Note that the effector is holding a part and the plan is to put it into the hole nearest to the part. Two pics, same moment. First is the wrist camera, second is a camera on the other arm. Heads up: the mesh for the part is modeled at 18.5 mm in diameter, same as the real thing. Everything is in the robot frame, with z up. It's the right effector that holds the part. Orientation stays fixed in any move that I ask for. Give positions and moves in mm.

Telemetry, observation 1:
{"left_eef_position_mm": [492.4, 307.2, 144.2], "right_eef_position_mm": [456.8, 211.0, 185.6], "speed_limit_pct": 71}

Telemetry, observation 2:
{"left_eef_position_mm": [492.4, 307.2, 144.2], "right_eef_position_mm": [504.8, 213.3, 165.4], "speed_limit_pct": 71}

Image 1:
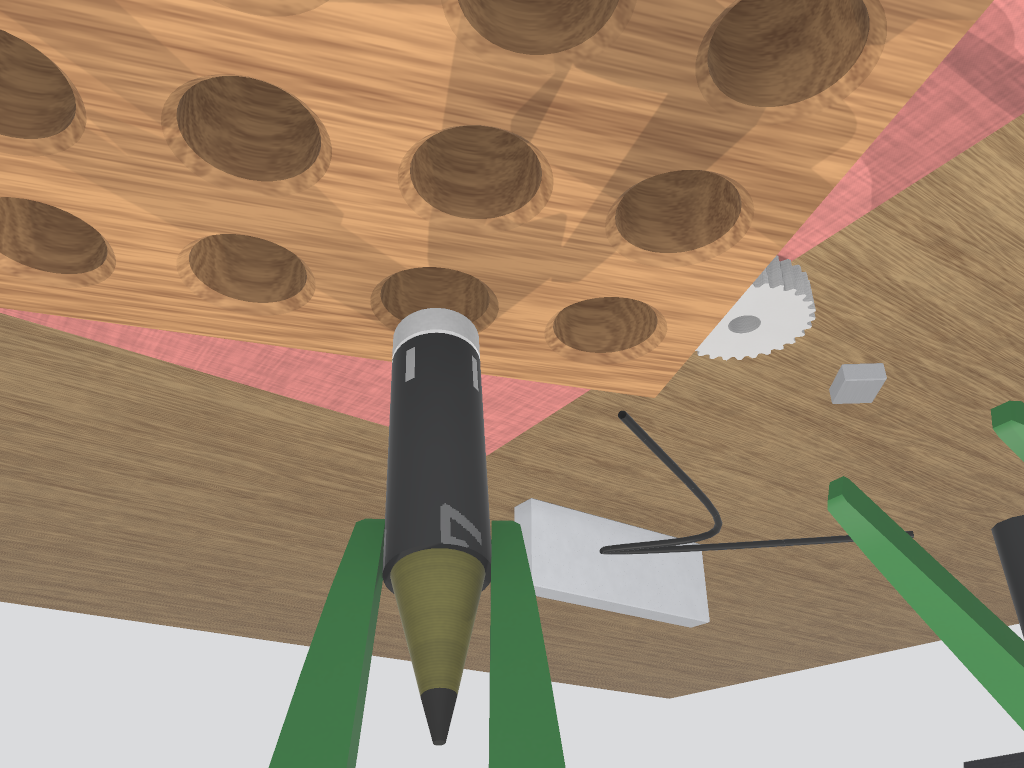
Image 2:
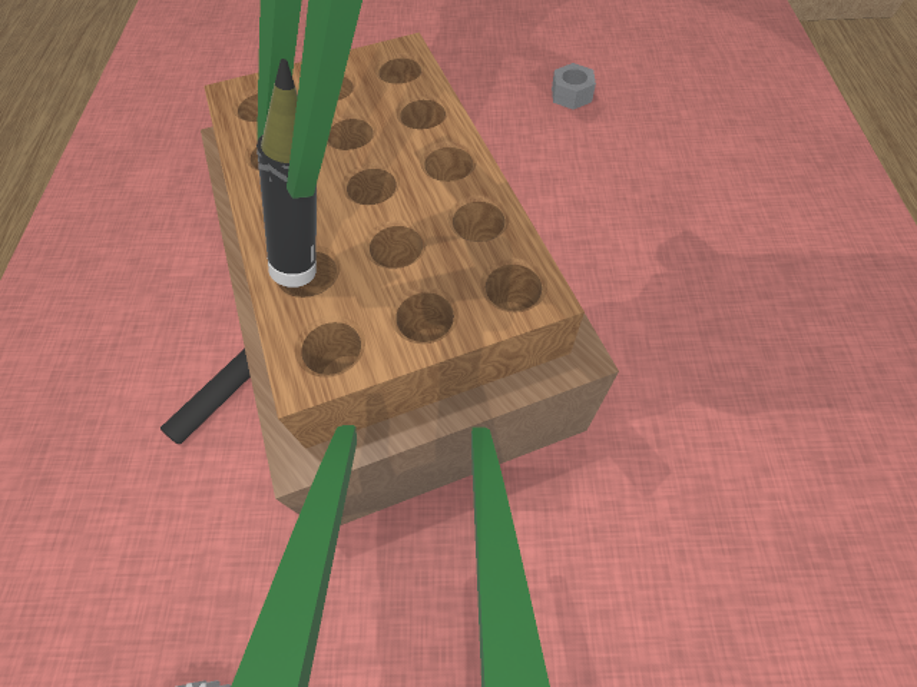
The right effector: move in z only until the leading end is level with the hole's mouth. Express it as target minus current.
[0.0, 0.0, -4.2]
